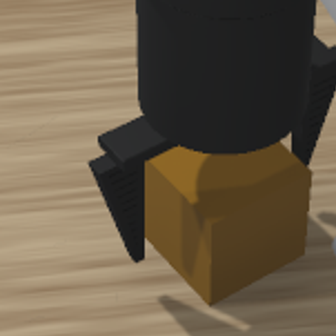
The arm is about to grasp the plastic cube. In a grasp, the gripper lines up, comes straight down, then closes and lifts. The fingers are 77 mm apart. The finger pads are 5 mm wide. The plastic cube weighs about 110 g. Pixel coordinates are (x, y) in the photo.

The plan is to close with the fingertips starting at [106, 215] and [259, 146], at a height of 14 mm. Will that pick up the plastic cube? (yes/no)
no
